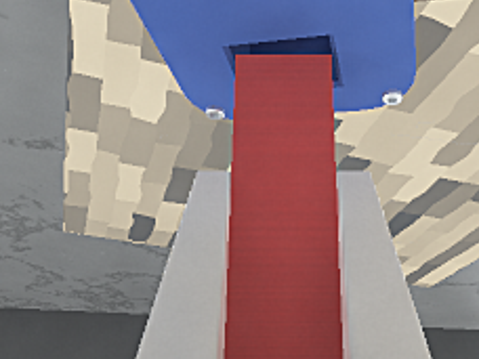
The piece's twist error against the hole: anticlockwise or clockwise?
The twist error is clockwise.
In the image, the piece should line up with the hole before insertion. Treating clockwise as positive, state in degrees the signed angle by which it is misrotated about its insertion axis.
+11.7°
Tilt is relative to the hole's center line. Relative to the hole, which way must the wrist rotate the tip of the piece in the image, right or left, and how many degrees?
Right, 2.3 degrees
